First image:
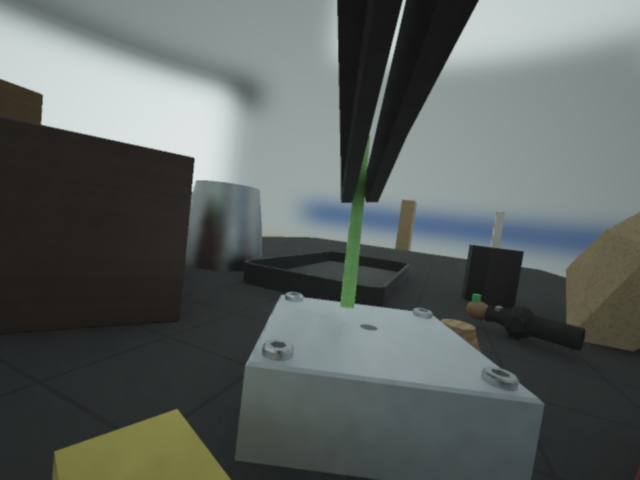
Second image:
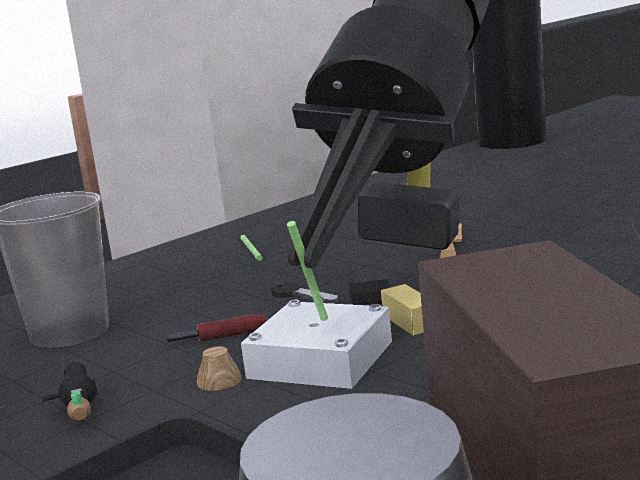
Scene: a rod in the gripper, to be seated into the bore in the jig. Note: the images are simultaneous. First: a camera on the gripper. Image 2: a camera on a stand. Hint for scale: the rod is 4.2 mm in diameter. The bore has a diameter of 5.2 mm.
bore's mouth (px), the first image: [368, 327]
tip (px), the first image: [347, 307]
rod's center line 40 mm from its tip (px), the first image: [359, 187]
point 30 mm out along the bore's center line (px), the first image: [382, 226]
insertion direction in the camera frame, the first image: [-0.12, 0.99, 0.07]
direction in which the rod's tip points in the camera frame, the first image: [-0.14, 0.95, -0.29]
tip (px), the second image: [324, 318]
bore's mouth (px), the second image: [314, 325]
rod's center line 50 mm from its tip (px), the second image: [297, 240]
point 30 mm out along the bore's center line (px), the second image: [307, 269]
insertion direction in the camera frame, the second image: [0.11, 0.95, 0.28]
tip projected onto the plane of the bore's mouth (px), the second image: [325, 327]
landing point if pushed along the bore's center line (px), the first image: [345, 322]

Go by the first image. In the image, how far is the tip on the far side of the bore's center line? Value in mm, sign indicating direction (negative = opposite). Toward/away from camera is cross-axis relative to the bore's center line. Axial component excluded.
+0.1

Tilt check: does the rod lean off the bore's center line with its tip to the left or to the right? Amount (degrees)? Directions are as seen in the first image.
right, 2.5°

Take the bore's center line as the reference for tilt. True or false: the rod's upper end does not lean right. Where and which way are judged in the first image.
true

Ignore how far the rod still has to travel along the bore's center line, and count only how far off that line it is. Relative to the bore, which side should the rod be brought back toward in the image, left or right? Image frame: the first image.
Right

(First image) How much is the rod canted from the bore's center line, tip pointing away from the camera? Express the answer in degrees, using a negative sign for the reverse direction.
-20.7

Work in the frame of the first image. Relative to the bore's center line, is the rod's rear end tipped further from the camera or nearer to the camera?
further

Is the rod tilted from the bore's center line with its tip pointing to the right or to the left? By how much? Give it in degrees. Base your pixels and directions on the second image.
right, 10.0°
